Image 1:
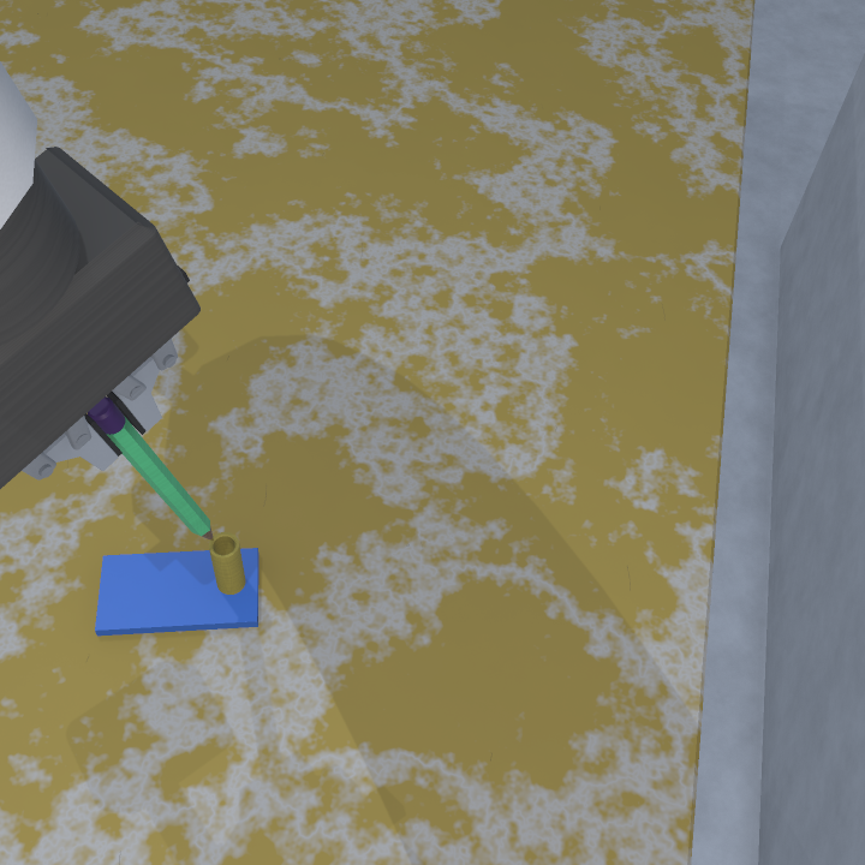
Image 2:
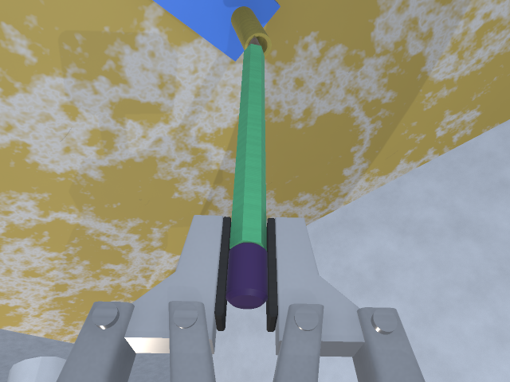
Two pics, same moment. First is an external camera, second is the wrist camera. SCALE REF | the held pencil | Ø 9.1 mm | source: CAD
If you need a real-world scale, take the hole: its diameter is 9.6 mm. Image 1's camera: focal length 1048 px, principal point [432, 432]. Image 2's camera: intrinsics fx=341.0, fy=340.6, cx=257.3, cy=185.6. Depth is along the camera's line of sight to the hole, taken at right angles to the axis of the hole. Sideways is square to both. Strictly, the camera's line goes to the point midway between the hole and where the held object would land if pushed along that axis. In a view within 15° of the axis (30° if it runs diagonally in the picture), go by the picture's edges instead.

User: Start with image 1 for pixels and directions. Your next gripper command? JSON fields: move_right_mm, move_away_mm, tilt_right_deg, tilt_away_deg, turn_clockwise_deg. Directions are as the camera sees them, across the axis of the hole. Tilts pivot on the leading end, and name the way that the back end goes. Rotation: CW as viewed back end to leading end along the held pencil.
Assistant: {"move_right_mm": 4.3, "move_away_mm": -3.6, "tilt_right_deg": 12, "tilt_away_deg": 8, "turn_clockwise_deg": 0}

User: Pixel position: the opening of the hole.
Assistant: [223, 544]

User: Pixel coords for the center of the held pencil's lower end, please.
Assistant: [212, 539]

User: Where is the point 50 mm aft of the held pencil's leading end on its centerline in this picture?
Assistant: [175, 496]

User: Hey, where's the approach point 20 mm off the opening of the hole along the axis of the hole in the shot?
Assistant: [219, 520]

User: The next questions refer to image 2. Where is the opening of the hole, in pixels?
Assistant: [258, 46]

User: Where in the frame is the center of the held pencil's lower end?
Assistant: [254, 36]

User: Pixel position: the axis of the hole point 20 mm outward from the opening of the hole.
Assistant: [269, 67]

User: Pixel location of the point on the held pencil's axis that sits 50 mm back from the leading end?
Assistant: [252, 96]

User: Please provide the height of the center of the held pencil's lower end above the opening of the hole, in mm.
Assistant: 0.3 mm

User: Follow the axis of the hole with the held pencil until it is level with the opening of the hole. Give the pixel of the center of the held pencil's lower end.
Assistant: [254, 36]

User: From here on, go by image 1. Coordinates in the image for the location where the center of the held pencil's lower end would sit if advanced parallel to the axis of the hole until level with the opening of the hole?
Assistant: [212, 540]

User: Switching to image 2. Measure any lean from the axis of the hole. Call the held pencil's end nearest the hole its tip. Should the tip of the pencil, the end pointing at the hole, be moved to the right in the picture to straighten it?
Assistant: No

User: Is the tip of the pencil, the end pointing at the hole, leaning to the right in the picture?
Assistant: Yes
